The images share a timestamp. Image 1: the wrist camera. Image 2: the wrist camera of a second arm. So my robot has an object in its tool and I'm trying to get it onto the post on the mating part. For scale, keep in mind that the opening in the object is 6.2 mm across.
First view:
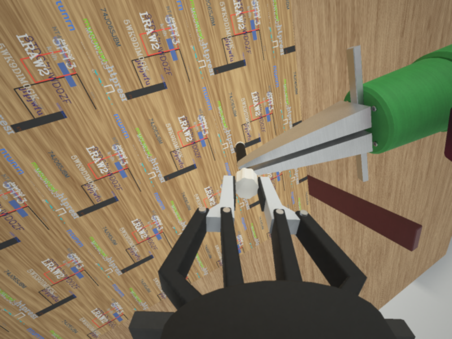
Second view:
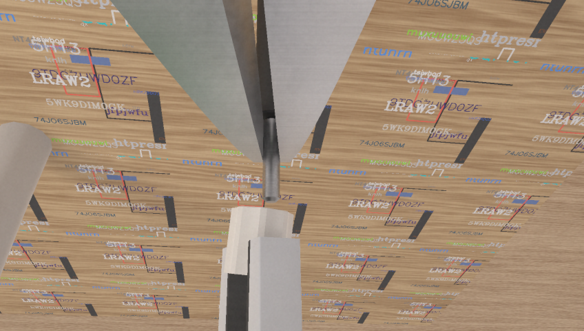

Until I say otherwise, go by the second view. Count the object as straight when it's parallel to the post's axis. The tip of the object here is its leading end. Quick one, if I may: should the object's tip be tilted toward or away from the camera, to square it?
Away
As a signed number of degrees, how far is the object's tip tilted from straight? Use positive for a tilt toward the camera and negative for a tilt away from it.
+3°
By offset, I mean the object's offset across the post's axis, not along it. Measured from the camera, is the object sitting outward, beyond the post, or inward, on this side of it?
Inward
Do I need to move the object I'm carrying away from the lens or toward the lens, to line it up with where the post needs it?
I need to move it away from the lens.
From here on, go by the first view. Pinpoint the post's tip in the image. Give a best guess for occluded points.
(244, 178)
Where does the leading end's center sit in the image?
(246, 177)
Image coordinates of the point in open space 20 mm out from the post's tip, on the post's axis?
(246, 190)
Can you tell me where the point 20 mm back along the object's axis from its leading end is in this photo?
(246, 188)
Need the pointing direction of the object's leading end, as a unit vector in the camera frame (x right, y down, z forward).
[0.08, -0.40, 0.91]
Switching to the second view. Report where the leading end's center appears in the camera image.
(262, 211)
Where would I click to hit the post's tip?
(270, 202)
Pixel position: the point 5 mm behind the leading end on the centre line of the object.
(261, 226)
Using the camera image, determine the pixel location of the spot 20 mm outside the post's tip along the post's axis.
(270, 263)
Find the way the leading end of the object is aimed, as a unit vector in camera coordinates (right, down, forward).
[0.09, -0.97, 0.23]
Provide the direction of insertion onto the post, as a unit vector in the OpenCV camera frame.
[0.00, -0.96, 0.27]
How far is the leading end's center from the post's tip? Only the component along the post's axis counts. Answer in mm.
3 mm
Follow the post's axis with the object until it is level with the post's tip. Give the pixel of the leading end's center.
(263, 200)
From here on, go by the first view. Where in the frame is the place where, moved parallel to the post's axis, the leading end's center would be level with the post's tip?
(245, 175)
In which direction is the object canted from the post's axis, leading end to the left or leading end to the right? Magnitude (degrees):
right, 3 degrees
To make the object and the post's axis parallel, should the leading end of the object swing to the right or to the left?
left
